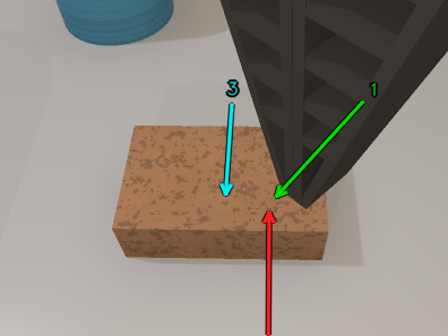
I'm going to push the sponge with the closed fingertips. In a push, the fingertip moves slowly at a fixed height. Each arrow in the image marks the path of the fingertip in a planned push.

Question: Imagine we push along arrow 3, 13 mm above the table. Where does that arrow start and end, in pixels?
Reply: From (231, 104) to (225, 194)

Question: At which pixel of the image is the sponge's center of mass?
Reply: (225, 190)

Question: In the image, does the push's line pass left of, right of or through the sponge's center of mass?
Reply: Through it

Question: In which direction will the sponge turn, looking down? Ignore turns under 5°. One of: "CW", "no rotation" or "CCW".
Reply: no rotation
